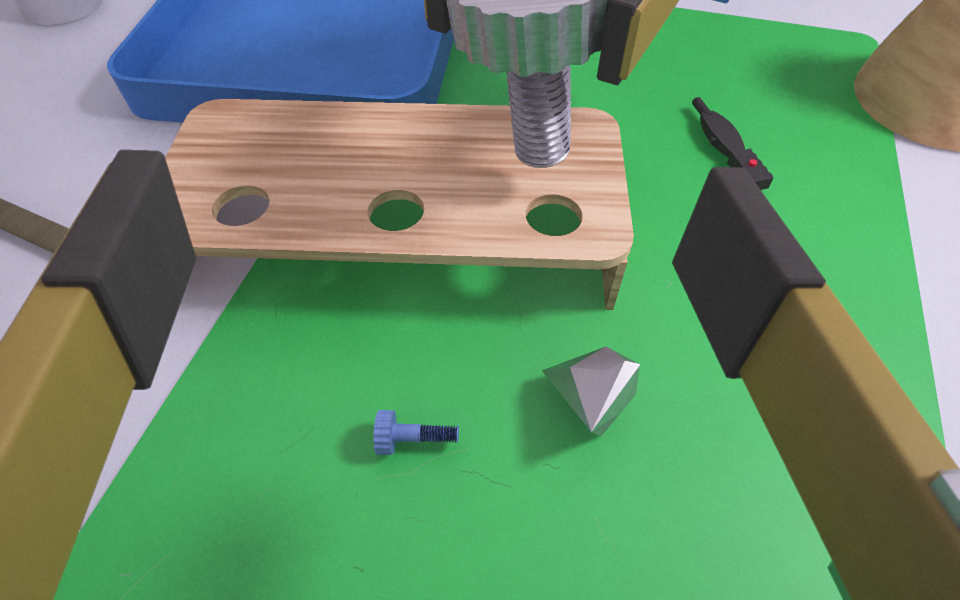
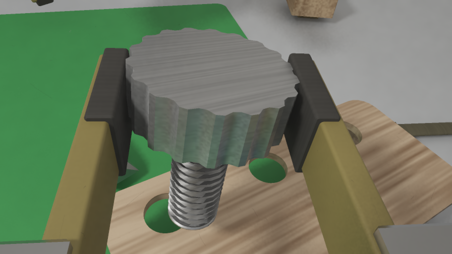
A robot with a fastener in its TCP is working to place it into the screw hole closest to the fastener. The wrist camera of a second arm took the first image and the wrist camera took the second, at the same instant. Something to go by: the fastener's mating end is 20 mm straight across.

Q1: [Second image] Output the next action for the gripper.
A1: Tilt the fastener's top 4.8° left and 5.7° to the near side, pivoting on its leading end. Shift the fastener 10.6 mm left and 10.6 mm to the far side. Then guide it straight in.
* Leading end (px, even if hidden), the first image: [542, 149]
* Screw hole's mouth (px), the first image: [553, 214]
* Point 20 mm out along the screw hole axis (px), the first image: [559, 172]
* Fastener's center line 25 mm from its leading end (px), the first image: [539, 90]
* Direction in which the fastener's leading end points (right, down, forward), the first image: [0.13, 0.54, 0.83]
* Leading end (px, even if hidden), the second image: [192, 210]
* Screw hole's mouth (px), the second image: [166, 212]
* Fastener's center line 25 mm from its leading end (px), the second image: [199, 166]
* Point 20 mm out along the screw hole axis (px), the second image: [165, 186]
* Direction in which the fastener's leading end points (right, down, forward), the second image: [-0.16, 0.77, 0.61]
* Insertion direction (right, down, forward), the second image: [-0.09, 0.71, 0.70]
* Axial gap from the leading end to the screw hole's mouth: 17.9 mm
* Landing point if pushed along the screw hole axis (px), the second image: [191, 232]
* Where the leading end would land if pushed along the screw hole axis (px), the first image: [538, 187]

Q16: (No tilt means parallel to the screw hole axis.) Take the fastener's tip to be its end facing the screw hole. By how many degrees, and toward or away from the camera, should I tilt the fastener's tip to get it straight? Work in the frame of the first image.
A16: 3.8 degrees, toward the camera.

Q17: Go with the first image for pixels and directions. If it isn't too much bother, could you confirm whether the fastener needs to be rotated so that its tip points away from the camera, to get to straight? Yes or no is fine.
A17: No
